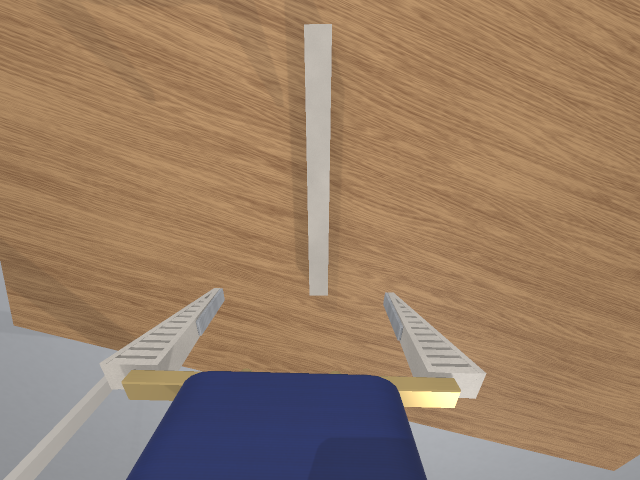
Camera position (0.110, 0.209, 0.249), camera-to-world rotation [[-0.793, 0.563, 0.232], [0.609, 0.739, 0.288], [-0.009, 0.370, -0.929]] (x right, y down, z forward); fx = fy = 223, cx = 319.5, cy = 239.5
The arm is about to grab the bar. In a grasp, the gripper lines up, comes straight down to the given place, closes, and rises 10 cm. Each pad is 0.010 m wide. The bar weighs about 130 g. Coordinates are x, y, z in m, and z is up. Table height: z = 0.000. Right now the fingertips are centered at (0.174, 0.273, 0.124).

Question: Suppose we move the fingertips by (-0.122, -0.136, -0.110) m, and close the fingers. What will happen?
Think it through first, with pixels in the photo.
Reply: Open fingertips: (260, 28) and (389, 32)
Their height above the table: 0.014 m
Way in: clear.
The fingers overlap it by 0.012 m from their tips.
Width at the pads: 0.021 m
Once gripped, the pads press on it head-on.
Weight: about 130 g
Center of mass: (318, 186), 0.125 m horizontally from the middle of where it's gripped
The pads can hold that.
Answer: It's held firmly, and lifts cleanly.
